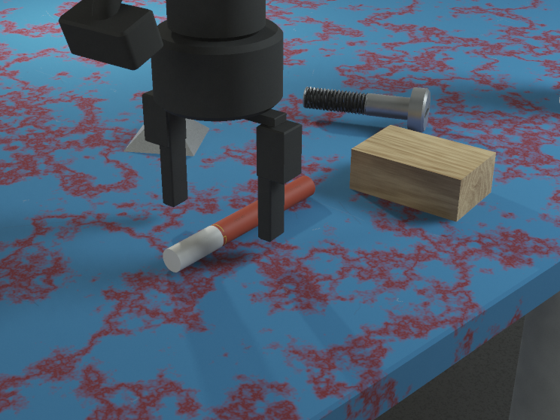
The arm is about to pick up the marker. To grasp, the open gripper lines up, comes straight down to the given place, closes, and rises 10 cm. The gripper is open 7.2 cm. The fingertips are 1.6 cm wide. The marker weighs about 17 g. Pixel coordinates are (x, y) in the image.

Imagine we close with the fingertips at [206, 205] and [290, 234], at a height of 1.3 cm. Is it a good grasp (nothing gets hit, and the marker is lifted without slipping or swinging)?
No
